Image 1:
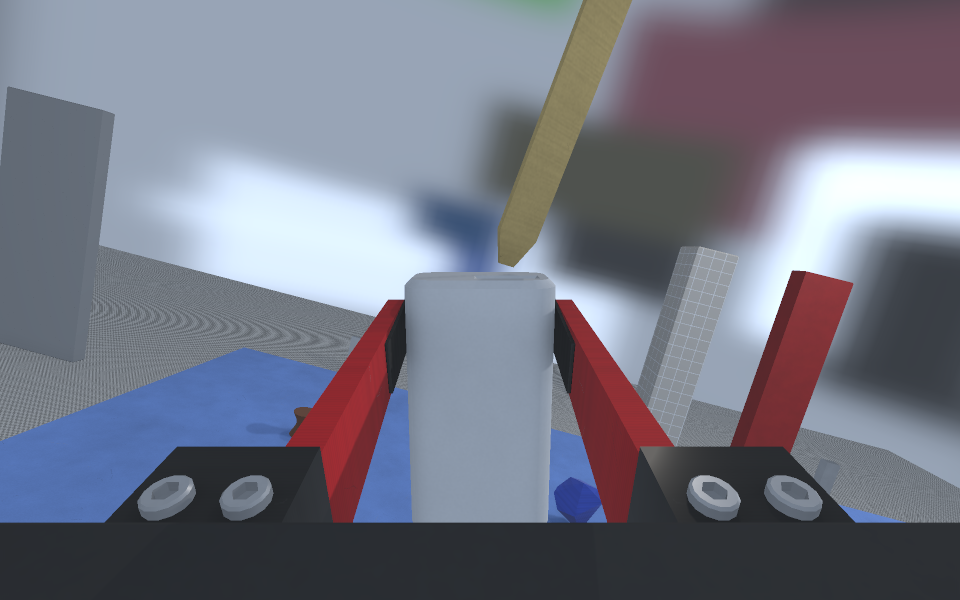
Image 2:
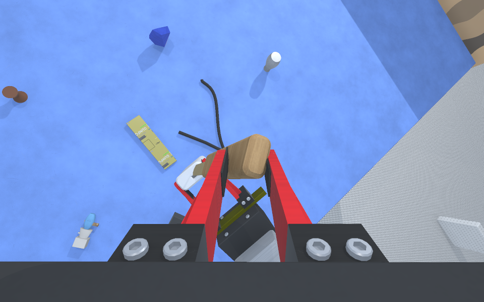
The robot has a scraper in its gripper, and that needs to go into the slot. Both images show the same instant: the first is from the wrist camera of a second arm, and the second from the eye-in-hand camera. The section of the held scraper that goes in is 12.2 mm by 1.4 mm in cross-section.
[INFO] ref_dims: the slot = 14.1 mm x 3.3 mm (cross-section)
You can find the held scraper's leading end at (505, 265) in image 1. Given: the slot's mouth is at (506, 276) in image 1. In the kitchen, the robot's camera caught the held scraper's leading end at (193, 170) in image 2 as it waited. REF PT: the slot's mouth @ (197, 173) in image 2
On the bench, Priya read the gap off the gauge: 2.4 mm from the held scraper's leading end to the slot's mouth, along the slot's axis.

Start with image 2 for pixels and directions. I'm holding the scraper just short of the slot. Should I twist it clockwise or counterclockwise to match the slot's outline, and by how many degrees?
Clockwise, 32 degrees.

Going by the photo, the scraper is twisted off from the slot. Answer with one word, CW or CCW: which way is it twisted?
CCW

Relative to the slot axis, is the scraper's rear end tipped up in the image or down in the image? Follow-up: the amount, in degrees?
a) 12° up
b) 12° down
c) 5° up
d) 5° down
a

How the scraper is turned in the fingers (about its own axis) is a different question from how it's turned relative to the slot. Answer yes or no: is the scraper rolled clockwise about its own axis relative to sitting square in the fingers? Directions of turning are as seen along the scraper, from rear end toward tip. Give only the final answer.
yes

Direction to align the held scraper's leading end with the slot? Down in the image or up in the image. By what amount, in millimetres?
down, 4.4 mm

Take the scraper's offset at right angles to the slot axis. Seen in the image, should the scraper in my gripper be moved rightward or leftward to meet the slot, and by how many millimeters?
Rightward, 3.4 mm

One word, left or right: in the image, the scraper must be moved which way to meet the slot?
right

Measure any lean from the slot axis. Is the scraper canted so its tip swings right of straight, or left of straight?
Left
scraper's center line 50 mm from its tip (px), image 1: (582, 67)
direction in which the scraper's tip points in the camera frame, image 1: [-0.35, 0.92, 0.20]
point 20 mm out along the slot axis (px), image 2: (195, 177)
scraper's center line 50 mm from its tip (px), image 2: (203, 168)
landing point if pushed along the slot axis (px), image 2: (194, 170)
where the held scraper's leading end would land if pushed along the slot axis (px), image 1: (505, 274)

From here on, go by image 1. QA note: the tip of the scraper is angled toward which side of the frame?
Left

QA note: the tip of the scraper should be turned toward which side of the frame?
Right
